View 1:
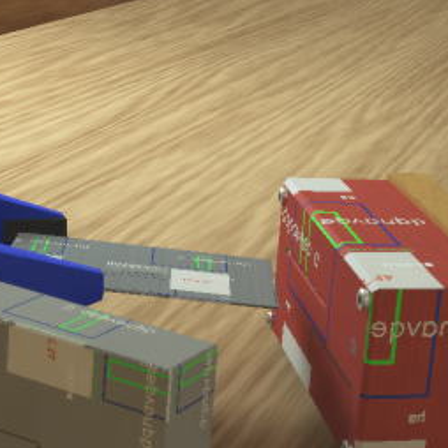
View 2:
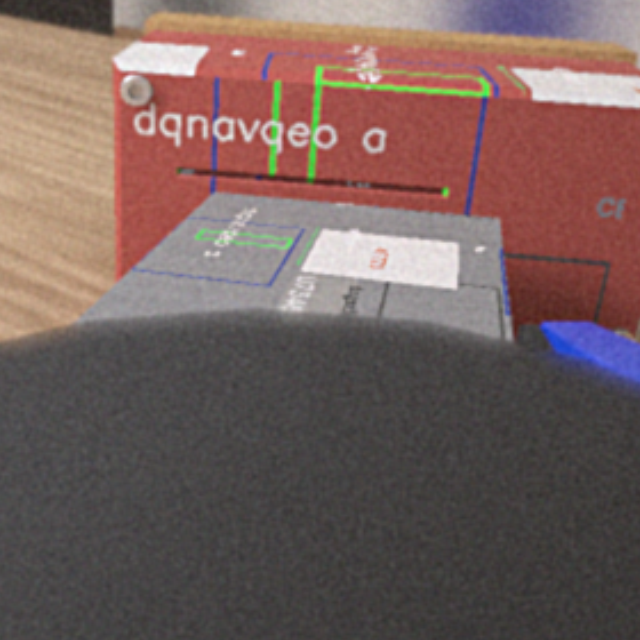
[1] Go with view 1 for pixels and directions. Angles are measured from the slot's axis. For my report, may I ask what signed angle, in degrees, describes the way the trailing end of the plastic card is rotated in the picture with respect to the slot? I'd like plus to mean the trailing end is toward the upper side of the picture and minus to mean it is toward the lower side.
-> +6.1°
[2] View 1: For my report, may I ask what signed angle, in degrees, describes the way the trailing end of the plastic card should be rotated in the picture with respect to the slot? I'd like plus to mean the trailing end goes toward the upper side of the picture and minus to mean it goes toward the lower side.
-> -6.1°
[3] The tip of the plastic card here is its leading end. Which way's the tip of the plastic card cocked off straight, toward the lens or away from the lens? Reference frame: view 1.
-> Toward
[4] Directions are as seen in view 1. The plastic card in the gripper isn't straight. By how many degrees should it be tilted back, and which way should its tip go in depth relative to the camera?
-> 8.6°, tip away from the camera
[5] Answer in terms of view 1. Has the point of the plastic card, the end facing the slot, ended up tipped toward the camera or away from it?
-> Toward the camera
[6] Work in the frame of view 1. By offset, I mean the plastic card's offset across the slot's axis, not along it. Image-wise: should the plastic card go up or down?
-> Up
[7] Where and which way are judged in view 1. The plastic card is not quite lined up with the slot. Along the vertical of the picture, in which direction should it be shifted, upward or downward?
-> Upward
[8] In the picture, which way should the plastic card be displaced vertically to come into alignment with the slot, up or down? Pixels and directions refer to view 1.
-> Up
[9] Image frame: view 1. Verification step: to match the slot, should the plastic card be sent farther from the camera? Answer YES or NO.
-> YES
